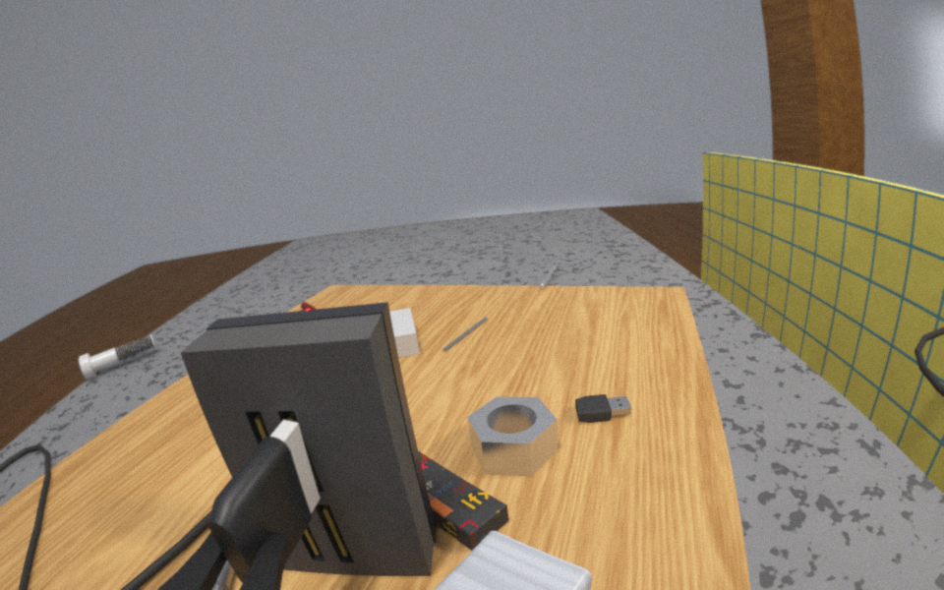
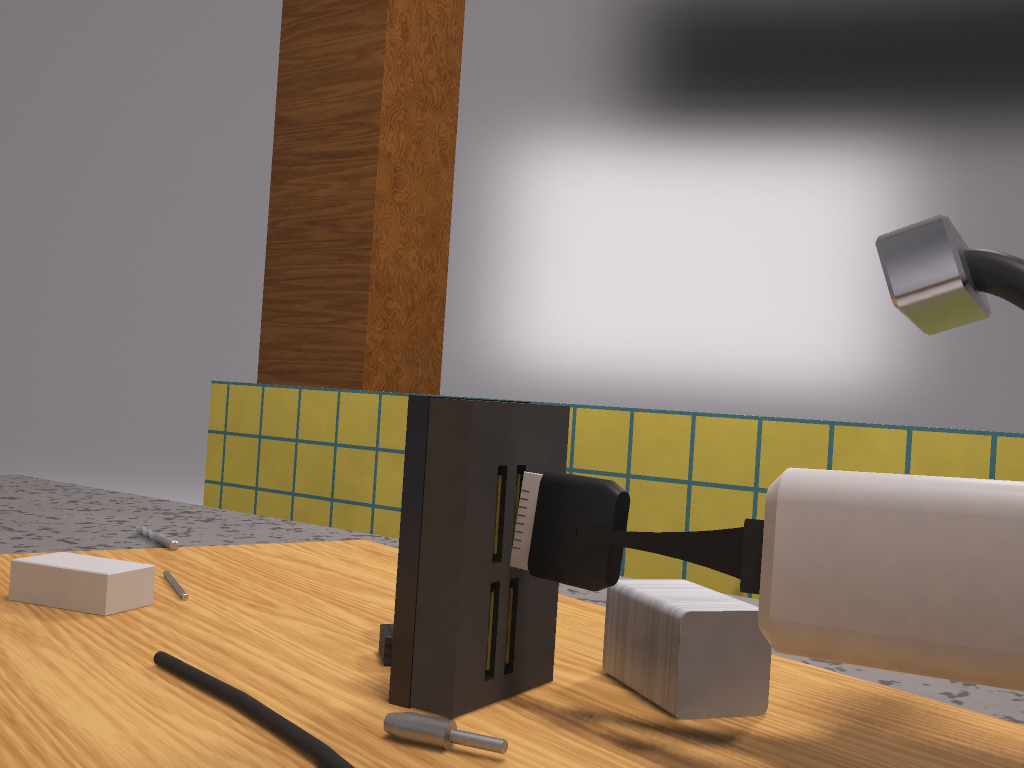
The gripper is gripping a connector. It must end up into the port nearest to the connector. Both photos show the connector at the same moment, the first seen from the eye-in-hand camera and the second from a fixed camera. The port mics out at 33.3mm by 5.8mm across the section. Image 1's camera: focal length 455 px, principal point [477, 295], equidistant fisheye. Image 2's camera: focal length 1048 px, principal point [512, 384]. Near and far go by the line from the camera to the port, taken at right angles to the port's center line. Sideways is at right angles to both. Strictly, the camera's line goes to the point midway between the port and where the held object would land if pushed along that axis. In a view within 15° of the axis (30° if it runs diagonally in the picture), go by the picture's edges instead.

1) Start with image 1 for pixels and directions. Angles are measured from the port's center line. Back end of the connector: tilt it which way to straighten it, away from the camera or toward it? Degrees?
Toward the camera, 7°
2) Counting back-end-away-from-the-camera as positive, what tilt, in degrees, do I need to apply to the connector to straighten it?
-7 degrees
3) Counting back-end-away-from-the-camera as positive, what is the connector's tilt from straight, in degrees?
7 degrees
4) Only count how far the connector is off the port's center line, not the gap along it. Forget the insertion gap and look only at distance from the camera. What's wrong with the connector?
Too far from the camera.
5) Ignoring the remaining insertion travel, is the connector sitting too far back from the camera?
Yes.
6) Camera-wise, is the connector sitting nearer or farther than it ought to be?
farther
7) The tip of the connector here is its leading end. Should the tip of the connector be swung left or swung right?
It should be swung left.
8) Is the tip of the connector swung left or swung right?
It's swung right.
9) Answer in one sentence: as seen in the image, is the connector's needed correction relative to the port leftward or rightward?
Its needed correction is leftward.
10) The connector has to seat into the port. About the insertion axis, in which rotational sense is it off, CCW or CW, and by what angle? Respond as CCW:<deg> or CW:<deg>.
CW:6
